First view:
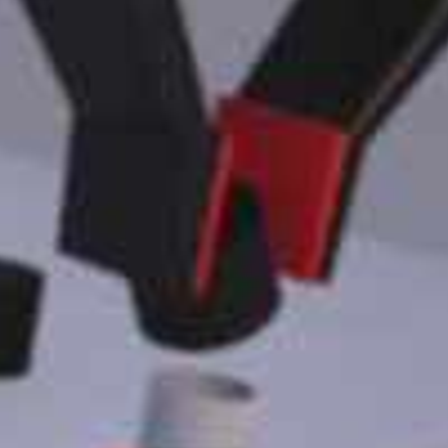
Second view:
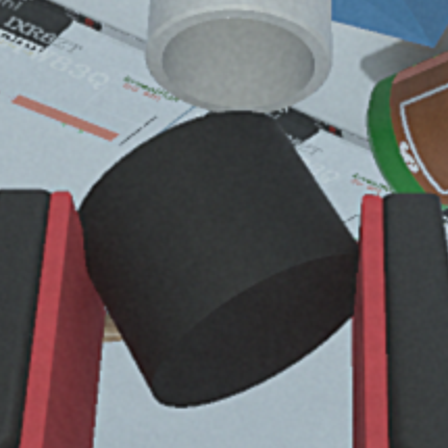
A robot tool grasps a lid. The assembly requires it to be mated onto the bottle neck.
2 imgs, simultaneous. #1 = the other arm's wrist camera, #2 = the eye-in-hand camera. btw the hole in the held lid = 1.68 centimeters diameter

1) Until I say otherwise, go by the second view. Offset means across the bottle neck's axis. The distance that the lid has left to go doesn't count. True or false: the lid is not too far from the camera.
False
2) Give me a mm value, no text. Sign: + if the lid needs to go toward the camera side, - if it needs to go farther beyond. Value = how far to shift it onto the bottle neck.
7
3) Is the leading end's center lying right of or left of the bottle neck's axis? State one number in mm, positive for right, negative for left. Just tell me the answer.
-4
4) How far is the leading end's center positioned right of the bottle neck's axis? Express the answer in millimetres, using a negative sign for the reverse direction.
-4
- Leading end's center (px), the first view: (208, 309)
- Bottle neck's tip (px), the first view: (207, 384)
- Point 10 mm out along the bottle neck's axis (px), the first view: (221, 314)
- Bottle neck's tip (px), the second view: (238, 64)
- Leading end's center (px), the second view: (179, 188)
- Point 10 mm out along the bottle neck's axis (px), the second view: (234, 166)
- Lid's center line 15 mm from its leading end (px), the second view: (263, 330)
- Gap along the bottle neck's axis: 9 mm
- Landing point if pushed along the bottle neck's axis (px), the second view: (184, 105)
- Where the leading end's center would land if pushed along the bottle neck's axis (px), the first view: (196, 368)
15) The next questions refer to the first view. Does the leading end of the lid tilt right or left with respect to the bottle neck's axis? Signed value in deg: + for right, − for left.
19
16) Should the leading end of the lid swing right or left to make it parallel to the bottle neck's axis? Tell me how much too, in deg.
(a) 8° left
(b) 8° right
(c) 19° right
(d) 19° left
d
